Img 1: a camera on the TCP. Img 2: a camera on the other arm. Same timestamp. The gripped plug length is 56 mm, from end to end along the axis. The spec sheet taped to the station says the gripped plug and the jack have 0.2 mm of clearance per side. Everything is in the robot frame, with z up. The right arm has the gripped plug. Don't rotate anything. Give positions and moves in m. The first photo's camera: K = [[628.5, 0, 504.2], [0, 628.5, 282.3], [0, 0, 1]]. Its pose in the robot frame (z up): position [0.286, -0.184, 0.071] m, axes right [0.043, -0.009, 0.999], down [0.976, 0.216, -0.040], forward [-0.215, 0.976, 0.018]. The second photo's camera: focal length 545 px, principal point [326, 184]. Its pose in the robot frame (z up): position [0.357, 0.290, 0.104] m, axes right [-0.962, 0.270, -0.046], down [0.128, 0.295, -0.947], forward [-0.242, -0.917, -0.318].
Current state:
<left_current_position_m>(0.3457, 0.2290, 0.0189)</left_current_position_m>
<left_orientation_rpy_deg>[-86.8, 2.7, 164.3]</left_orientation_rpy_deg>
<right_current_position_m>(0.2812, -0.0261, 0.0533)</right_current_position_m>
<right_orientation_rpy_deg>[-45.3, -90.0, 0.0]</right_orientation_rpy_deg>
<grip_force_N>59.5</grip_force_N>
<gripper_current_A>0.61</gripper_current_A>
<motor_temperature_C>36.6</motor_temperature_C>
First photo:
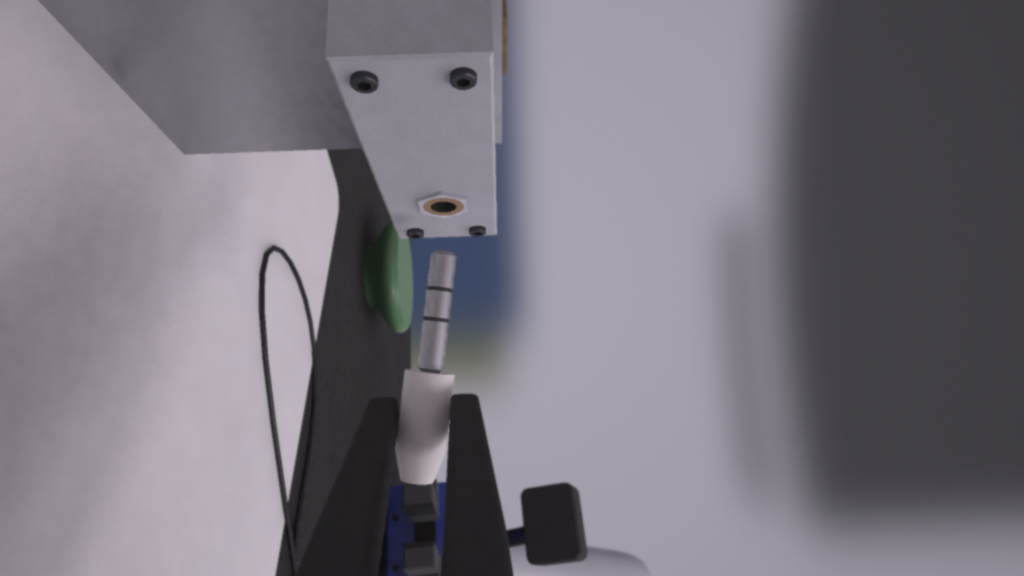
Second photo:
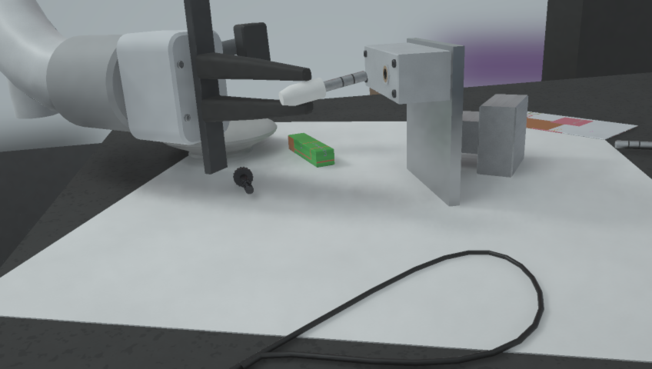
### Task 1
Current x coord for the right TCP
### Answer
0.2812
